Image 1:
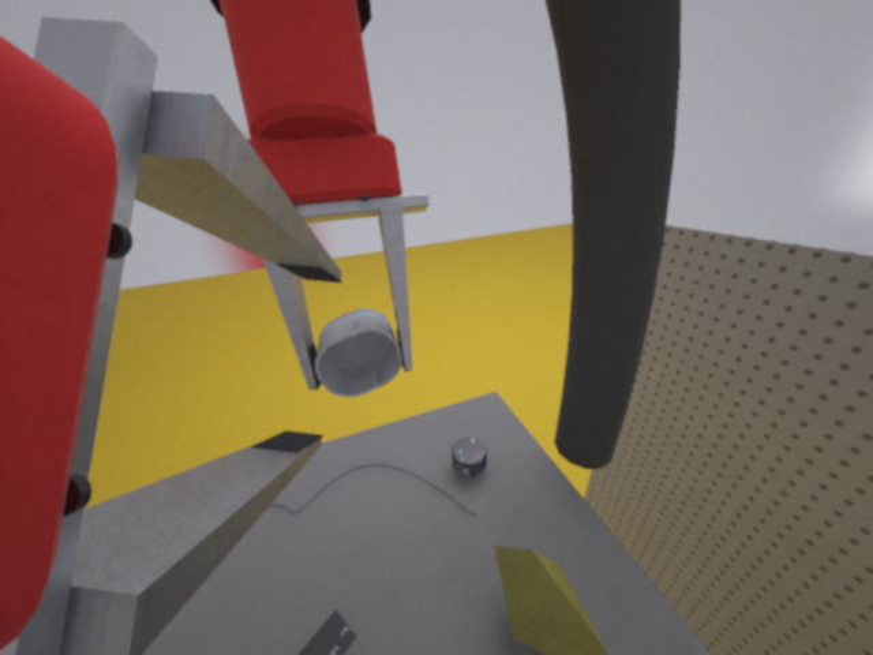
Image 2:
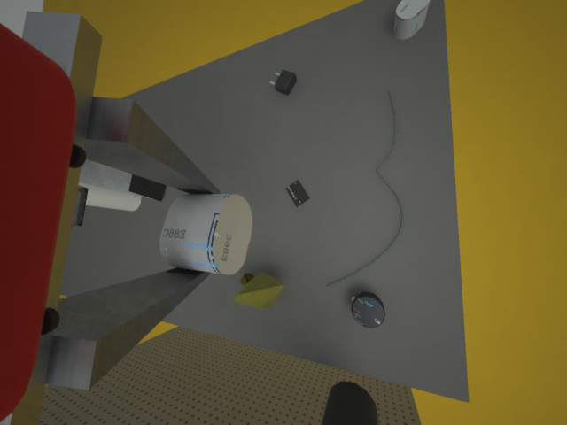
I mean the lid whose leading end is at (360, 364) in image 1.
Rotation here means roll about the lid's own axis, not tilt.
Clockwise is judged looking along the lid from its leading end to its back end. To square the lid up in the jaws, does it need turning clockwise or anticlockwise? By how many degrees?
14 deg clockwise
